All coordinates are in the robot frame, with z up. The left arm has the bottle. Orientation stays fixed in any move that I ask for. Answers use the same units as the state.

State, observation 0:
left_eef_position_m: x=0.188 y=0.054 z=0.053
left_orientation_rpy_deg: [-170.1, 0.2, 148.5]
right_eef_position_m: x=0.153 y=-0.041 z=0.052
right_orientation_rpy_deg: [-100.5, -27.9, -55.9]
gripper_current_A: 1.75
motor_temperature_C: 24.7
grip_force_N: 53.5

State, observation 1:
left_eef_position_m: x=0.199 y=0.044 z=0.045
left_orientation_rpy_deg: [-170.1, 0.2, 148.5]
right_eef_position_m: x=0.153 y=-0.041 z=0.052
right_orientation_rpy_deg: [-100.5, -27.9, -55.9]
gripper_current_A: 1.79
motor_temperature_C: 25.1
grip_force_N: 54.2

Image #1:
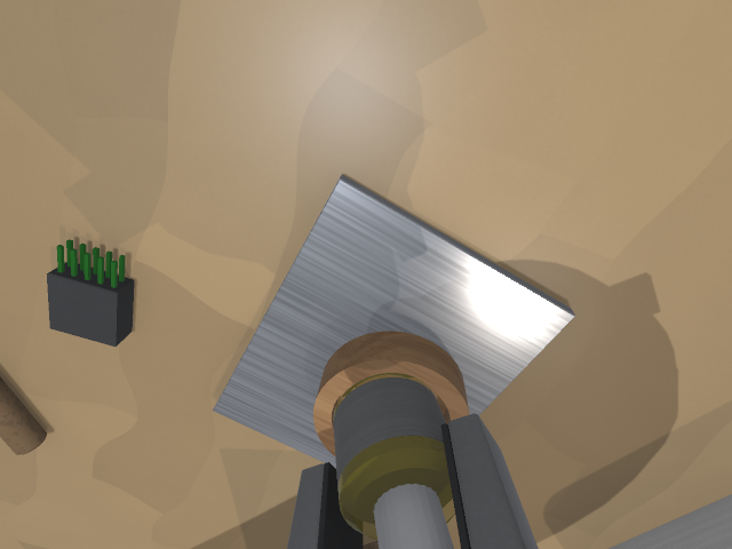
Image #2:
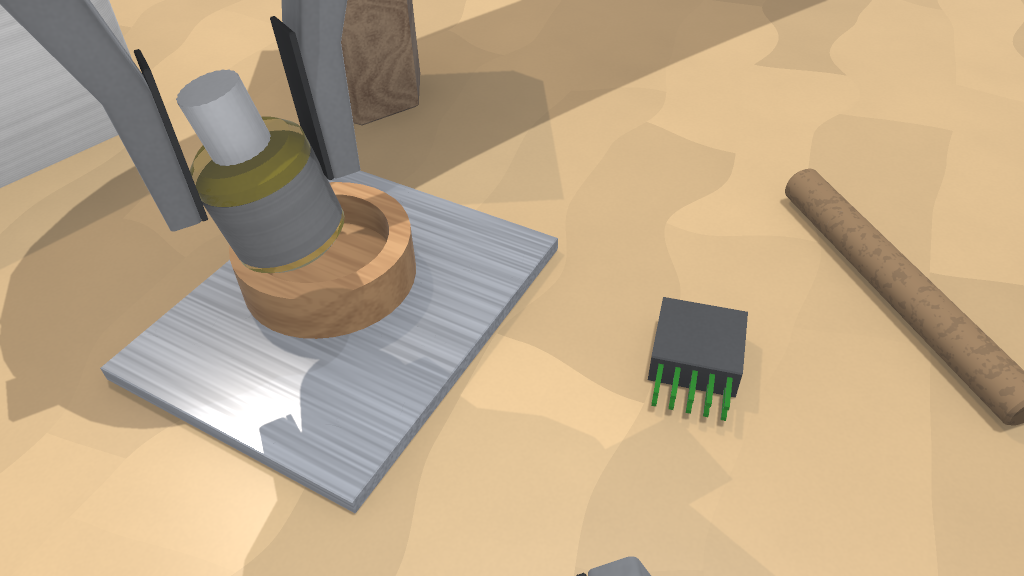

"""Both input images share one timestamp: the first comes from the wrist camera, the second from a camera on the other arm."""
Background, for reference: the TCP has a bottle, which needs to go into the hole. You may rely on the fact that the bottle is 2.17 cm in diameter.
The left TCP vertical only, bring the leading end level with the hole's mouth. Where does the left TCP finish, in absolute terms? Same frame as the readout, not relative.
x=0.199 y=0.044 z=0.030
